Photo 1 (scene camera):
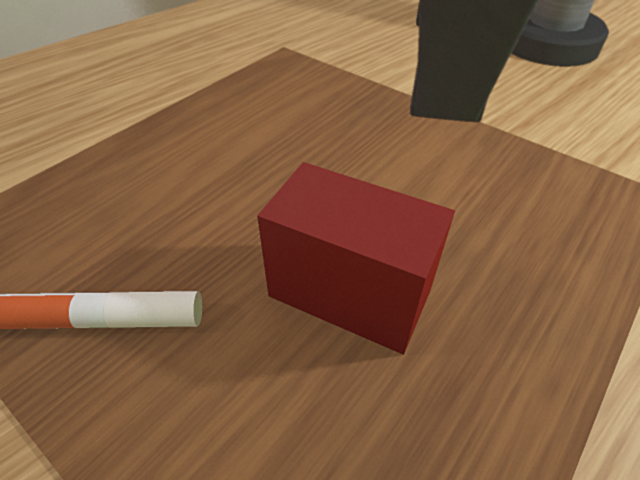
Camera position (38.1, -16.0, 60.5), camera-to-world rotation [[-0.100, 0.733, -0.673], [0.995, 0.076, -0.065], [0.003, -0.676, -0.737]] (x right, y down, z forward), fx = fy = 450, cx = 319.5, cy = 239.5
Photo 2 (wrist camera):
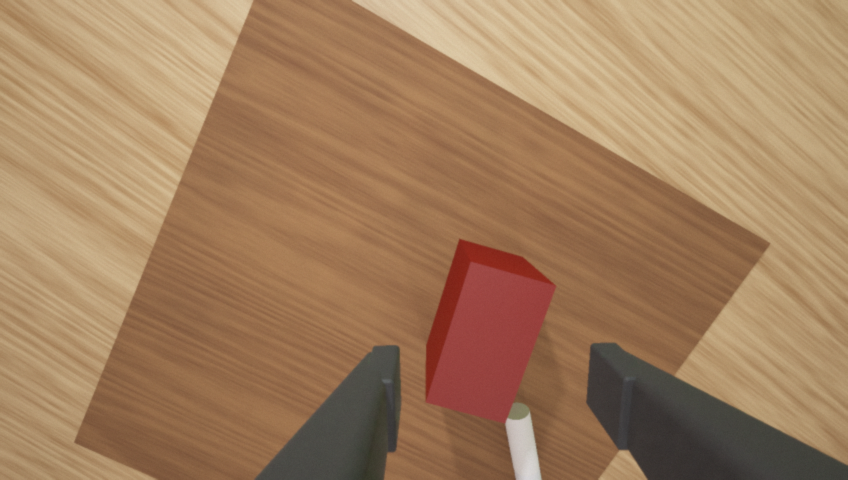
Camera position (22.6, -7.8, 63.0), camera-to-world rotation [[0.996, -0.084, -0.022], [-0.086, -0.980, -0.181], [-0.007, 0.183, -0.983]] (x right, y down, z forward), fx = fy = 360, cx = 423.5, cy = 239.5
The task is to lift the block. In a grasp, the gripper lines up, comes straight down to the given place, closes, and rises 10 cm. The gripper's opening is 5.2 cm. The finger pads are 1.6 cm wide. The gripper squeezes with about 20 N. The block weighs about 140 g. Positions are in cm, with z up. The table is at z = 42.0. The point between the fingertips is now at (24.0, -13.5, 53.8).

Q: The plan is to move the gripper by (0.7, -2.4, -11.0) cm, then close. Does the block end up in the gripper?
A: Yes.

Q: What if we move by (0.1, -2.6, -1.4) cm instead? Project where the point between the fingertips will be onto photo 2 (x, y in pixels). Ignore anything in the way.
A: (493, 423)

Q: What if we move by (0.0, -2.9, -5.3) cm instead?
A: (475, 369)

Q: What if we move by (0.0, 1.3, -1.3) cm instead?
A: (482, 314)

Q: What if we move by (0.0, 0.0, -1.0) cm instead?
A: (487, 357)

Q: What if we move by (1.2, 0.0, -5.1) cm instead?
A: (499, 305)

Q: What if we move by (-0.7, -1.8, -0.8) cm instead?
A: (468, 416)

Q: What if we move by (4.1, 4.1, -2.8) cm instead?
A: (595, 206)

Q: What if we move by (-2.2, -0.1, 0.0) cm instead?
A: (416, 384)
